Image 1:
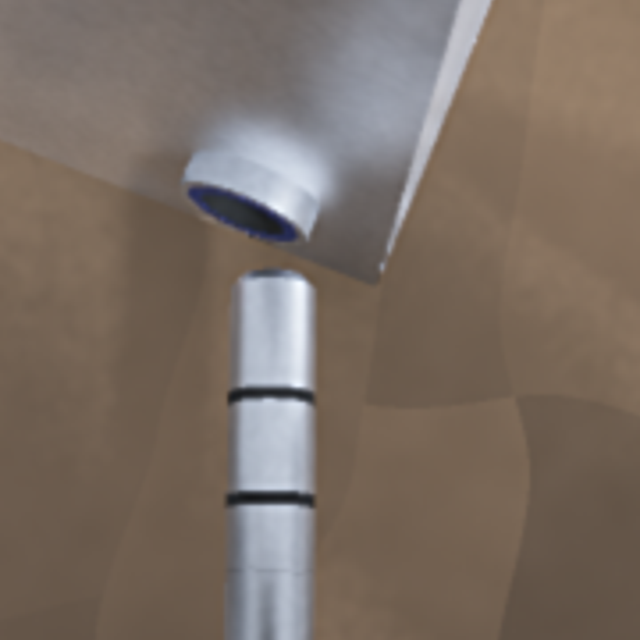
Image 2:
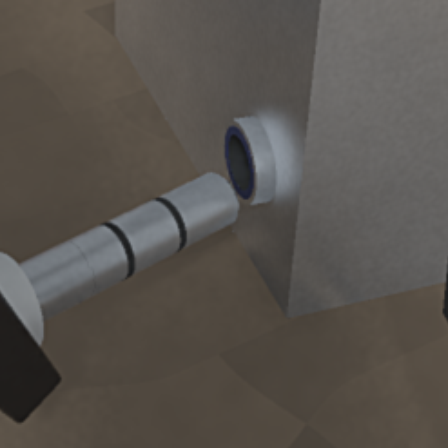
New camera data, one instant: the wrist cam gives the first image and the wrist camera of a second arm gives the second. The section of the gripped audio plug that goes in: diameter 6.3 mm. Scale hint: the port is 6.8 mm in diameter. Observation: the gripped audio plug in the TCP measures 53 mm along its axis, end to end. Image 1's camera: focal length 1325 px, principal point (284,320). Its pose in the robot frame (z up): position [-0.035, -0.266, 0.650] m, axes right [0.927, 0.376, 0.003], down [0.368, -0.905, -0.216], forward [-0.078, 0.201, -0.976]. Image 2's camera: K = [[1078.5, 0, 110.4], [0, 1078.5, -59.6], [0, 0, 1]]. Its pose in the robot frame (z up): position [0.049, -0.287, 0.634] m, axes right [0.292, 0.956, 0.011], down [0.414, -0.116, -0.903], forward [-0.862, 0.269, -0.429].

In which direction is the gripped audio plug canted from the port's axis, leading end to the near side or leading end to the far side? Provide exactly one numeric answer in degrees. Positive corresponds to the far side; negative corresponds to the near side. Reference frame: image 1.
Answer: 5

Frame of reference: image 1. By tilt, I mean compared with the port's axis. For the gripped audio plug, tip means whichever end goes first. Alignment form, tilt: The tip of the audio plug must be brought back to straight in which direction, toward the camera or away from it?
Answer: The tip must be brought back 5° toward the camera.

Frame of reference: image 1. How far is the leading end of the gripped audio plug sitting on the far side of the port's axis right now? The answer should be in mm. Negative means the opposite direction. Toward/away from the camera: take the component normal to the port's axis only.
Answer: 0.9

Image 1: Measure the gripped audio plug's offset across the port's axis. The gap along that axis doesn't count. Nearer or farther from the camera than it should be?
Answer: farther

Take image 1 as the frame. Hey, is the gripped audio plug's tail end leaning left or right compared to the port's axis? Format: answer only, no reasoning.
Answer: Right

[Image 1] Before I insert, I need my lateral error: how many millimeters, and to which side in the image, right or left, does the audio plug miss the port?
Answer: 4.0 mm, right

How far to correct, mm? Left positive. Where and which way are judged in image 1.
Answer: 4.0 mm

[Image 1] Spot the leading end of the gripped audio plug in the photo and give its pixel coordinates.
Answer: (272,277)

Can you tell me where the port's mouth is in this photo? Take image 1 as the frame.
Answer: (242,214)

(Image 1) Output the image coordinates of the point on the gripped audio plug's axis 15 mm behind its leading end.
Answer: (270,475)

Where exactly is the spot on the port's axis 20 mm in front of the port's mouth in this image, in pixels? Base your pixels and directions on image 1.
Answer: (136,460)

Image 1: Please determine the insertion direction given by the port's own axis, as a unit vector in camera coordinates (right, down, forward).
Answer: [0.38, -0.90, 0.20]

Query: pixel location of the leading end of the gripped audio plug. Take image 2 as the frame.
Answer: (224,195)

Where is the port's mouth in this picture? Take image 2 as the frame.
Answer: (239,162)

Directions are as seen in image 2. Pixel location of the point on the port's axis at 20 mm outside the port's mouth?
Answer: (81,191)

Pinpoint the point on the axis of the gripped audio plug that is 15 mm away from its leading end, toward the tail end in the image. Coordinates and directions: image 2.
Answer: (127,244)

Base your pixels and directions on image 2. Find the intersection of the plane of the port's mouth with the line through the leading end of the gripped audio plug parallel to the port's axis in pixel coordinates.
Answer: (250,190)

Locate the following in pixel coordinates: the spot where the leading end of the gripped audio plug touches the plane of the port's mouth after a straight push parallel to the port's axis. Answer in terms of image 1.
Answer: (289,237)
